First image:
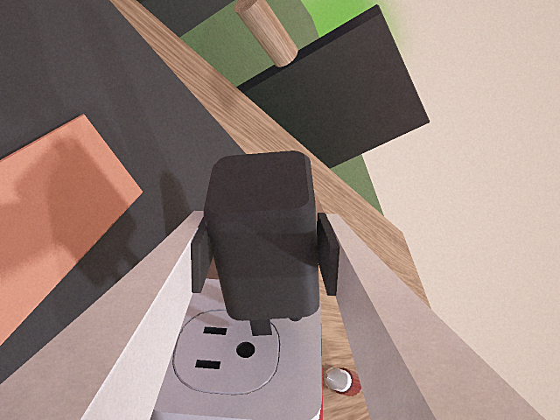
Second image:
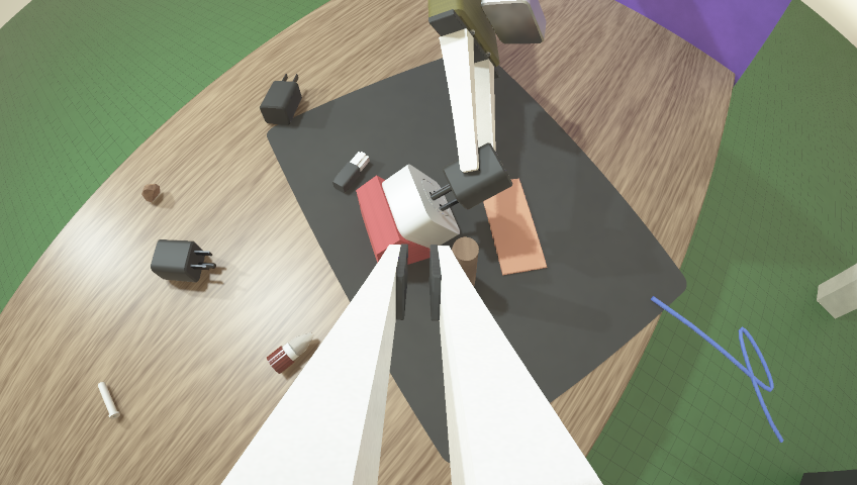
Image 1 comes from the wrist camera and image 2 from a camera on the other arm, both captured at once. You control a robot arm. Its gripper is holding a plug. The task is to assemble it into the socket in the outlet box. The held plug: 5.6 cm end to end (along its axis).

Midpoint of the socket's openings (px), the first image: (227, 348)
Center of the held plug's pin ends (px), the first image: (278, 317)
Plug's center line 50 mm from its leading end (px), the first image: (261, 196)
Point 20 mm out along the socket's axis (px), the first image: (225, 307)
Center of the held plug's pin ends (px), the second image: (434, 200)
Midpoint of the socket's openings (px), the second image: (435, 197)
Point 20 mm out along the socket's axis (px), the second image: (456, 184)
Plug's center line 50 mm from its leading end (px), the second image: (495, 167)
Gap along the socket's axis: 4 mm
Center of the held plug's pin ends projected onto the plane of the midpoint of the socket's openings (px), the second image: (430, 203)
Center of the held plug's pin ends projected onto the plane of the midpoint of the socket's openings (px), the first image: (277, 324)

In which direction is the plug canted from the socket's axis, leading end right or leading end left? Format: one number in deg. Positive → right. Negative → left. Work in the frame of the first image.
7.0

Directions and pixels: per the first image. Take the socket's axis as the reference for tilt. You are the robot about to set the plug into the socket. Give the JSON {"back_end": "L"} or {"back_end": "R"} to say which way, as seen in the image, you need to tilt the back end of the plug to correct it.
{"back_end": "R"}

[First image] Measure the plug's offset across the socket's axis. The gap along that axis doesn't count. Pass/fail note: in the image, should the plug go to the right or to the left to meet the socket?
To the left

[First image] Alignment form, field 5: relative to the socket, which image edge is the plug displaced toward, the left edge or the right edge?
Right edge

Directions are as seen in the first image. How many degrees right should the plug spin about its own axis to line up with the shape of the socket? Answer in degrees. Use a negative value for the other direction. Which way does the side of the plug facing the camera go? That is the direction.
-4.1

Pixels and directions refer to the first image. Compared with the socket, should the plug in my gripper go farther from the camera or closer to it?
It should go closer to the camera.

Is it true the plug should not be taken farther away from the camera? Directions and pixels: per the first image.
Yes
